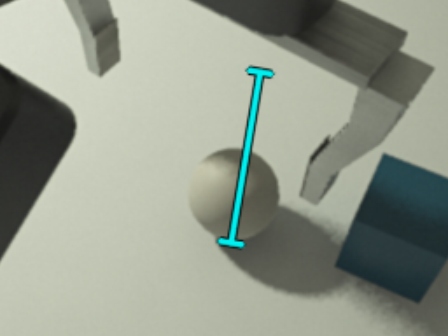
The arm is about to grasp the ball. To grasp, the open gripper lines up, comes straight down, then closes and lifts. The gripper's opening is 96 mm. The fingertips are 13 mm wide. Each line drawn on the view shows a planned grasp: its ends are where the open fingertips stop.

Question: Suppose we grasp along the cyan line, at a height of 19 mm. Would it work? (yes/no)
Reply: yes
